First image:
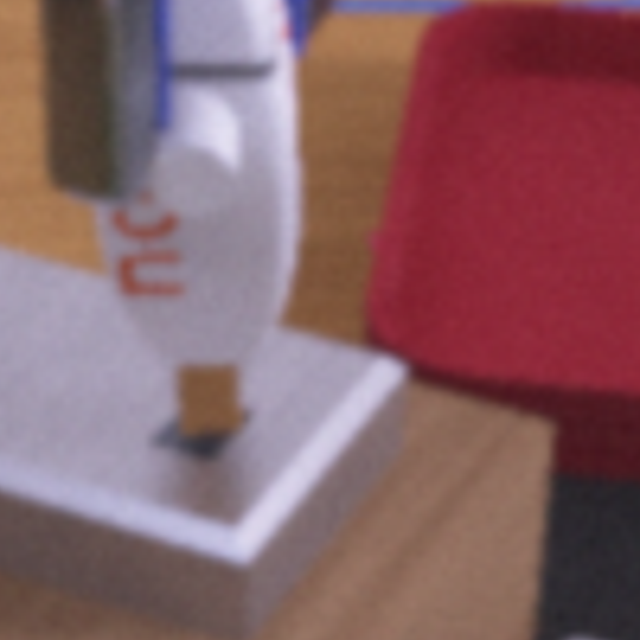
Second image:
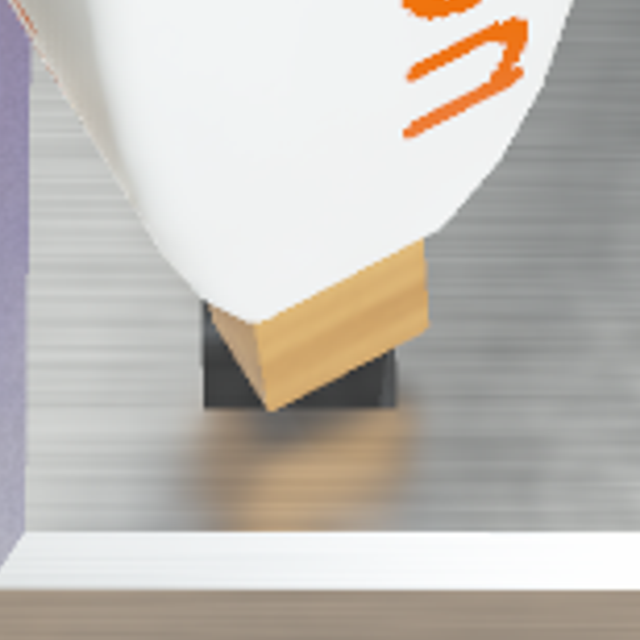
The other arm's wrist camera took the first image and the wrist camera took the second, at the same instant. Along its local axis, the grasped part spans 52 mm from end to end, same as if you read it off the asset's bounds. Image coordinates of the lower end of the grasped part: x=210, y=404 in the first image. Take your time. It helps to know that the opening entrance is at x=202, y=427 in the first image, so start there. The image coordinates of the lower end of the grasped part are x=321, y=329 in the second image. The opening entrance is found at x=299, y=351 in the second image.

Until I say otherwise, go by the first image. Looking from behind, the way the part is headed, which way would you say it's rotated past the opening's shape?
Counterclockwise.

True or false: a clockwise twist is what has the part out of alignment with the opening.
False

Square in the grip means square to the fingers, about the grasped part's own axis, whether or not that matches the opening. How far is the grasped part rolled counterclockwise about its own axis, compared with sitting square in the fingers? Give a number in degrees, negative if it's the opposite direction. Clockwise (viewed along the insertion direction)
26.9

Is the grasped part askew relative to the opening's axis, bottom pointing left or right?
Right

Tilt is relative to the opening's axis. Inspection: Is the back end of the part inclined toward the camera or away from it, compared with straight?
The back end is inclined 7.2° toward the camera.

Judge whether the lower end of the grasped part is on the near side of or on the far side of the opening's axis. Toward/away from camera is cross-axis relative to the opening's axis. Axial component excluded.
Far side

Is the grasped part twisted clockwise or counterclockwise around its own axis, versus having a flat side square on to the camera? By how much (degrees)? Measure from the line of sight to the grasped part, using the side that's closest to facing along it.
Can't tell exactly from this view: probably between 14.0° clockwise and 15.0° counterclockwise. I'd look again from closer, or from another side.

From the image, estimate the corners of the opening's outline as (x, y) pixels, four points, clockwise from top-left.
x=193, y=394, x=255, y=412, x=211, y=462, x=148, y=443

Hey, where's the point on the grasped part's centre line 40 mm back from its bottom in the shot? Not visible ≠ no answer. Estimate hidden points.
x=190, y=50

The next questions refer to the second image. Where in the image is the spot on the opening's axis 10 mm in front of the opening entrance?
x=309, y=218

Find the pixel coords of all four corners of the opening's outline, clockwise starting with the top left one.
x=202, y=293, x=394, y=293, x=397, y=409, x=202, y=409

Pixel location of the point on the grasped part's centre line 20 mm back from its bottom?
x=285, y=42

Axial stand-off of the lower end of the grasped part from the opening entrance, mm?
2 mm

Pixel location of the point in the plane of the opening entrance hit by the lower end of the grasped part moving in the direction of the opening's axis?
x=318, y=357

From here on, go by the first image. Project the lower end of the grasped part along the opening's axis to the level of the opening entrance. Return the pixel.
x=210, y=423

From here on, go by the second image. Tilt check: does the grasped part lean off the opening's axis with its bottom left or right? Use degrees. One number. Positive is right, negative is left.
7.6

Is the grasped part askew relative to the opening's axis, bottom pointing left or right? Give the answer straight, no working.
Right
